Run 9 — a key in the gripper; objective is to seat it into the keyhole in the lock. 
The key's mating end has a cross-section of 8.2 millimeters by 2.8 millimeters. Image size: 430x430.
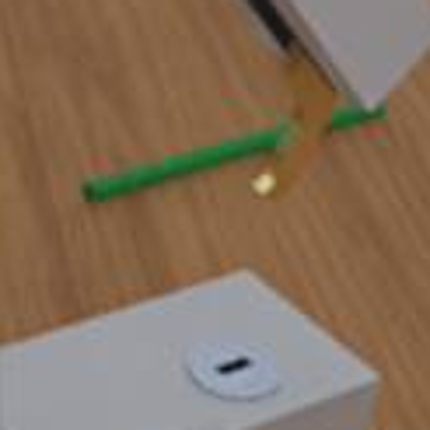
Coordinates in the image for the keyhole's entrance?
(233, 366)
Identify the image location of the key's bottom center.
(268, 196)
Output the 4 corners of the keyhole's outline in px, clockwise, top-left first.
(213, 368), (244, 357), (253, 365), (222, 376)
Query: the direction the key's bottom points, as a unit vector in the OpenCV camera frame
[-0.21, 0.63, 0.75]
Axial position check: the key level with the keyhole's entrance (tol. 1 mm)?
No
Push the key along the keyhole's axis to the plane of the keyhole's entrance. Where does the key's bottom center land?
(230, 366)
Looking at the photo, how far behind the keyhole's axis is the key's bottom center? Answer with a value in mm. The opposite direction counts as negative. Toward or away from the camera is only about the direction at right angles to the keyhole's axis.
-0.4
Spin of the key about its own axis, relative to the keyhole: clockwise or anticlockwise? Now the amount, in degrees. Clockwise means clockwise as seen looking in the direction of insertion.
Can't tell exactly from this view: somewhere between 15° clockwise and 20° anticlockwise. I'd look again from closer, or from another side.
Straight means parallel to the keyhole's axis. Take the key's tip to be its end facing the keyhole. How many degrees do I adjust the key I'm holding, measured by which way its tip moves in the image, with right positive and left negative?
11°
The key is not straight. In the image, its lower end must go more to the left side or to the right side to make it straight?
right
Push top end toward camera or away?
away
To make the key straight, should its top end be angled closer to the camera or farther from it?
It should be angled farther from the camera.
